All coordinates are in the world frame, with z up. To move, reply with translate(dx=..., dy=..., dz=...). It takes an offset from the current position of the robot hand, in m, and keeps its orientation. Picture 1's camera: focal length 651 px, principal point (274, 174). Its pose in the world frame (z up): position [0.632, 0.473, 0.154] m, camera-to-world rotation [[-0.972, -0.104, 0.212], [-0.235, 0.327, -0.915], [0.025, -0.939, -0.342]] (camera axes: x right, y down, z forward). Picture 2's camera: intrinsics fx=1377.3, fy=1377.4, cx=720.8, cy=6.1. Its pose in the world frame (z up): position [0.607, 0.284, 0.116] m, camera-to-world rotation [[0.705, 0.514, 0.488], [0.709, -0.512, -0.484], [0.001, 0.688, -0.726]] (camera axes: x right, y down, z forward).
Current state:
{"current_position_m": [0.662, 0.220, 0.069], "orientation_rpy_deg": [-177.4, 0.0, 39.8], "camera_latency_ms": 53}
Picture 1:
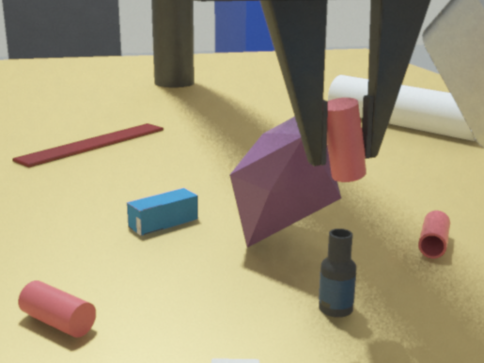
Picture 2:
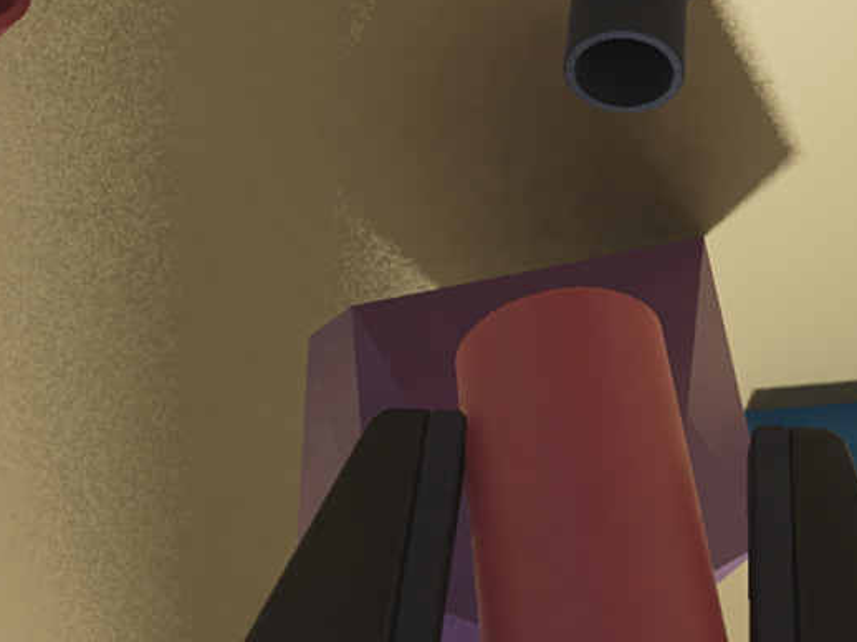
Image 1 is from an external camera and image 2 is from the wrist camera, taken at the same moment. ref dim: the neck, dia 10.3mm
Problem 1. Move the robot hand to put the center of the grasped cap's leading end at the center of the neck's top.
translate(dx=0.002, dy=0.003, dz=-0.026)
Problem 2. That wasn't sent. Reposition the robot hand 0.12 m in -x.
translate(dx=-0.120, dy=0.000, dz=0.000)
